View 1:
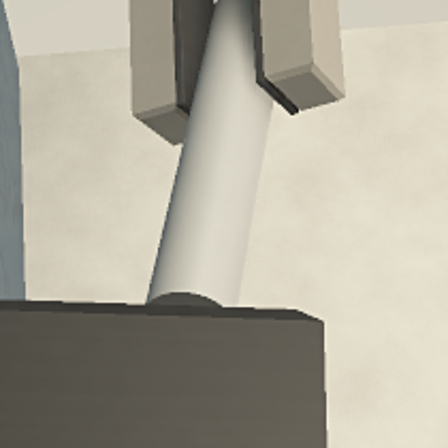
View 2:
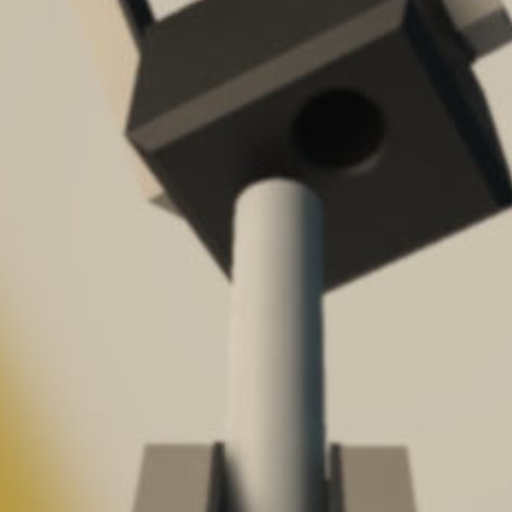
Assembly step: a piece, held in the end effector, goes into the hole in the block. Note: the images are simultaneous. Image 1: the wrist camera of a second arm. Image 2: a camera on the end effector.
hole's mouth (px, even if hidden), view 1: (90, 340)
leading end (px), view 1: (188, 322)
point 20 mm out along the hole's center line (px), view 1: (101, 167)
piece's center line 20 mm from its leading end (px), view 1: (216, 184)
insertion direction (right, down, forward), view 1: [-0.02, 0.90, -0.44]
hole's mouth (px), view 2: (340, 133)
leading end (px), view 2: (278, 210)
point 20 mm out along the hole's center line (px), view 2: (350, 231)
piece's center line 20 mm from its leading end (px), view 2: (277, 355)
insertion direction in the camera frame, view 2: [-0.07, -0.54, 0.84]
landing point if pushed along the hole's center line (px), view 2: (278, 192)
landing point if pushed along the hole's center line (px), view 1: (187, 357)
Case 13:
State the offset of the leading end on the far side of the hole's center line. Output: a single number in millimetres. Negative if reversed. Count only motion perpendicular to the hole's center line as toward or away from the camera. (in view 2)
7.1
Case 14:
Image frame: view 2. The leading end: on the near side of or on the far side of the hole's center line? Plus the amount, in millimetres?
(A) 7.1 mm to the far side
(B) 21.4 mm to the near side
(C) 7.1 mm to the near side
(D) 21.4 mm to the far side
A
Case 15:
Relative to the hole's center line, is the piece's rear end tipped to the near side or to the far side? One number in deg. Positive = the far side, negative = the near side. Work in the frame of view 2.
15
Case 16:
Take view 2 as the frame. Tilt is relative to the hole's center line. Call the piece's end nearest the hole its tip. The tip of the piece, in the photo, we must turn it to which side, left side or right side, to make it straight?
left
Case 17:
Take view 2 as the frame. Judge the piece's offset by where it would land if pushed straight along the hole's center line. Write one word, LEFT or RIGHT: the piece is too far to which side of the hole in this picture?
LEFT
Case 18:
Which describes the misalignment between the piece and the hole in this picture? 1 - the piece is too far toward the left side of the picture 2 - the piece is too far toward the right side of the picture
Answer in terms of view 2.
1
